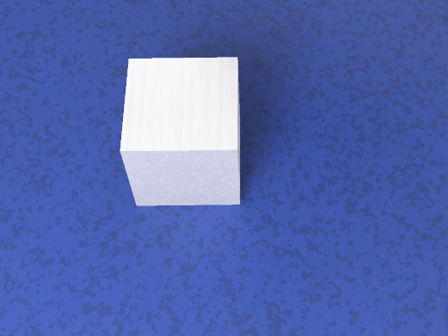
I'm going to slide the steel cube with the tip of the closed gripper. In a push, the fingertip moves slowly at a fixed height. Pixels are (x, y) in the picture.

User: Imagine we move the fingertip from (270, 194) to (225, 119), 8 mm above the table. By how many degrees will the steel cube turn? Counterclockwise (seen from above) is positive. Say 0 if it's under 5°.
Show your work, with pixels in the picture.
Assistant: In the picture, it goes mostly up.
The center of mass is at (185, 133). Projected to the push's height, it's at (188, 151).
The push's line passes right of the center of mass.
Pushing up, right of the center of mass, turns it counterclockwise.
Answer: 18
